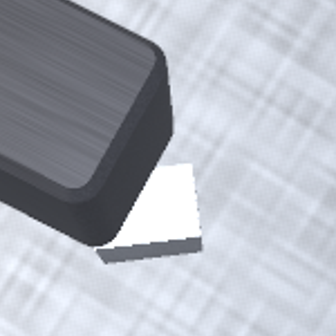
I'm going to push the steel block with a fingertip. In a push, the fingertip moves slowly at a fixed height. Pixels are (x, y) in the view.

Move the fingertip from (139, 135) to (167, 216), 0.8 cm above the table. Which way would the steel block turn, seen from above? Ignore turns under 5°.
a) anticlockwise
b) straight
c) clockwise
c
